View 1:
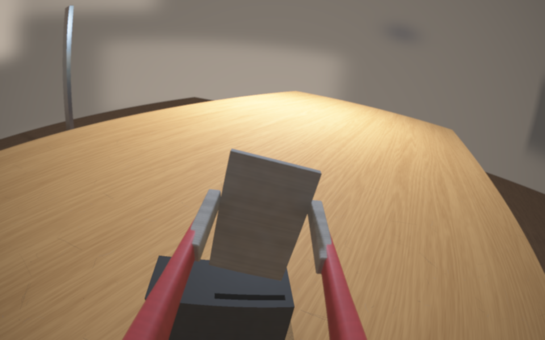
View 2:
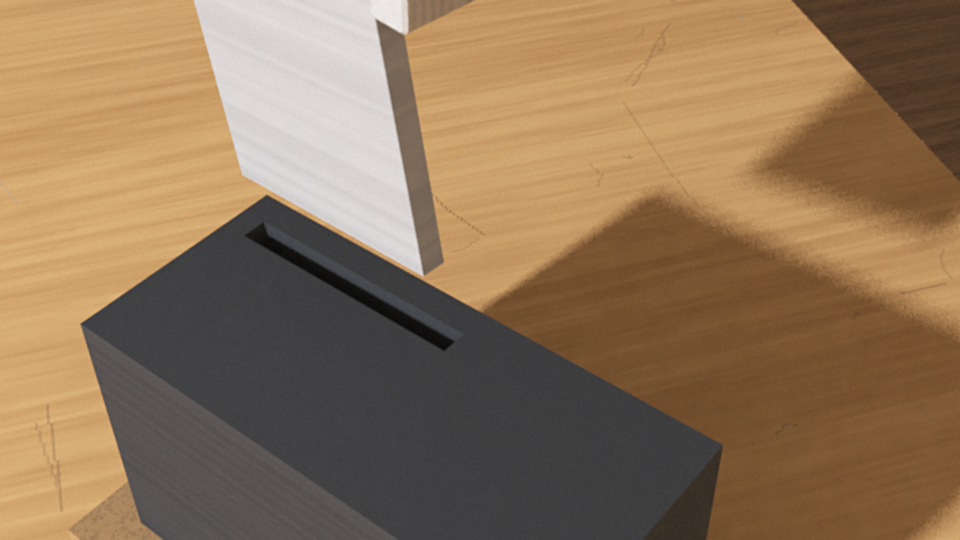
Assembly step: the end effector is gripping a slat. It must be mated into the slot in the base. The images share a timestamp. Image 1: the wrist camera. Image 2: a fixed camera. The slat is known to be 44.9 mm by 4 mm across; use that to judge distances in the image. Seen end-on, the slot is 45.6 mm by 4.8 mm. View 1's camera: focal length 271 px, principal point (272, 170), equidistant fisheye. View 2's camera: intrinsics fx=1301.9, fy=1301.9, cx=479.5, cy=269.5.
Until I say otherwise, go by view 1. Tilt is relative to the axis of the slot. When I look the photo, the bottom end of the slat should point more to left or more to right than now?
right

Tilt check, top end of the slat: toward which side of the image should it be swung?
Left

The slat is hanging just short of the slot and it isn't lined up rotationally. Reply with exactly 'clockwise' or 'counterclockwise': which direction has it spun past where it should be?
clockwise

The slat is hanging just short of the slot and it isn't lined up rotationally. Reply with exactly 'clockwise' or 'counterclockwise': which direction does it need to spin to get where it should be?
counterclockwise

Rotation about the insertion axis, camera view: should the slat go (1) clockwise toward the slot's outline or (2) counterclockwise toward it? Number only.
2

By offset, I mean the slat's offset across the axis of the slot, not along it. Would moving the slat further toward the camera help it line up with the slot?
Yes

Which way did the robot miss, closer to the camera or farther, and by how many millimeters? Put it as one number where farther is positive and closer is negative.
+4.3 mm

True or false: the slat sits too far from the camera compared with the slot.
True

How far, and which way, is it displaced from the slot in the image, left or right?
4.3 mm left
